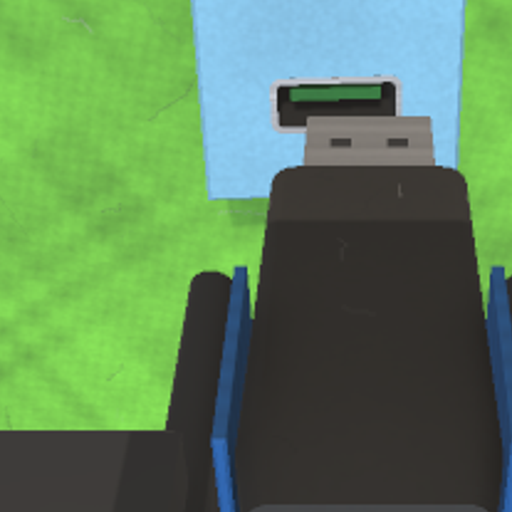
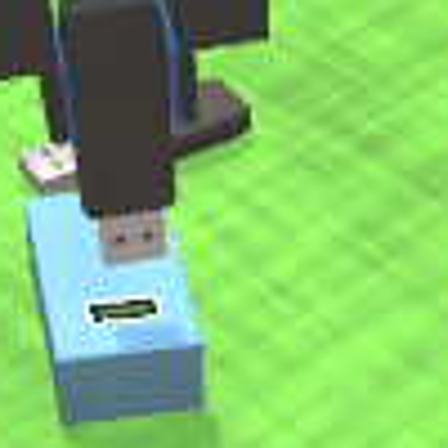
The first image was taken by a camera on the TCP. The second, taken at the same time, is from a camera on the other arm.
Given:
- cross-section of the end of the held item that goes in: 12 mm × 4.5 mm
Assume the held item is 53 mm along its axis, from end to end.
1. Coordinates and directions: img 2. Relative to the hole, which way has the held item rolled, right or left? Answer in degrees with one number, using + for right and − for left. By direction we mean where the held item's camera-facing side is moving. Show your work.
Across its tip, its midline runs from (103, 260) to (166, 250)
Matched to the hole, that would run from (103, 260) to (166, 250)
So it's rolled about 0°
Answer: 0
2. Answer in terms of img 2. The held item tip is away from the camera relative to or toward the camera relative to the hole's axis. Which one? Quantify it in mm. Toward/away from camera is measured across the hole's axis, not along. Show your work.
Img 2: tip at (134, 255), hole at (123, 310)
Img 1: tip at (369, 135), hole at (336, 104)
Let g be the gap along the axis, d the offset away from img 2's camera, and s the offset to the right in img 2
s ≈ 2.4 mm
In img 2 it looks 10.0 mm out along the axis: 0.76 g + 0.65 d = 10.0
In img 1 it looks 3.3 mm out along the axis: 0.46 g - 0.87 d + 0.19 s = 3.3
Solving: g = 11.0 mm, d = 2.5 mm
Answer: away, 2.5 mm
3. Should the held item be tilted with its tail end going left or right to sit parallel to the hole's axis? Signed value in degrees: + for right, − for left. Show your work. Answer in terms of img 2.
Tip at (134, 255)
50 mm back along its center line: (108, 12)
If it were straight, that would be at (128, 12)
The difference has a component of 20.8 px left
At about 6.1 px/mm, that's 20.8 / 6.1 = 3.4 mm
Its tail end leans asin(3.4 / 50) = 4° that way, so its tip points right
Answer: 4
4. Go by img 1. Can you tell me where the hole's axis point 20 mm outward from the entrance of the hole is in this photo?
(346, 204)
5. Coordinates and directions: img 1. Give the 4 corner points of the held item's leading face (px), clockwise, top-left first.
(307, 114), (431, 114), (429, 155), (308, 155)
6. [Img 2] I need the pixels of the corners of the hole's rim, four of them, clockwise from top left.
(89, 305), (153, 298), (158, 315), (92, 322)
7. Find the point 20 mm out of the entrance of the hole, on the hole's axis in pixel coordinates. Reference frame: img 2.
(120, 225)
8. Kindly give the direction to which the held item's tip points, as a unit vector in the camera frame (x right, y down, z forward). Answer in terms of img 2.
[0.04, 0.60, 0.80]
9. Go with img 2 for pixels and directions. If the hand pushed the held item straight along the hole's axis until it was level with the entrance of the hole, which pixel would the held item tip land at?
(135, 301)
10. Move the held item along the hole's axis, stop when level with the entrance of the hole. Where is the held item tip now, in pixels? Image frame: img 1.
(362, 85)
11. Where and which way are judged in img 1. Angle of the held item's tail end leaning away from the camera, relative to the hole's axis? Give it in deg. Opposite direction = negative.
-1
